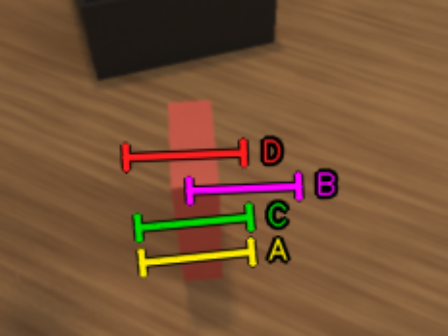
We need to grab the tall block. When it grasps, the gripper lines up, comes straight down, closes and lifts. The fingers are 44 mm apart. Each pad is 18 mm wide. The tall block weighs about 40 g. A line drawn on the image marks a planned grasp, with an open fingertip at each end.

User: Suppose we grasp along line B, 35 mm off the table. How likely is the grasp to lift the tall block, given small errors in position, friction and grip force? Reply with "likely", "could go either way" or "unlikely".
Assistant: unlikely
